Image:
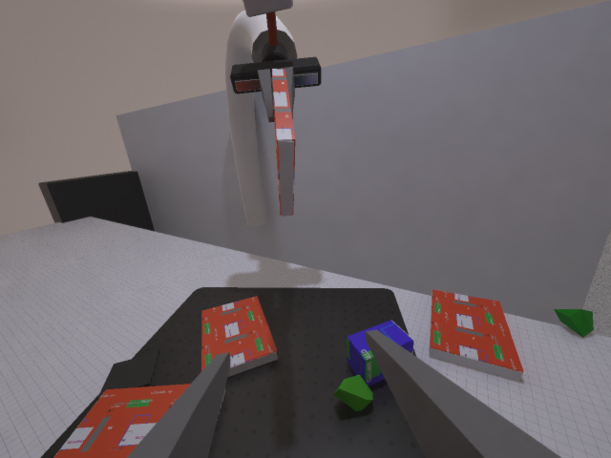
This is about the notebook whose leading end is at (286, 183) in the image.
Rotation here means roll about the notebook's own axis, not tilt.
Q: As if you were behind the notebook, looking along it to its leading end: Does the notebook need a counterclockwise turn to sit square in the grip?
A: No
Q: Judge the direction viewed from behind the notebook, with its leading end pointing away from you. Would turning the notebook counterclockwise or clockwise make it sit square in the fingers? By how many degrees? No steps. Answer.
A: Clockwise, 6°
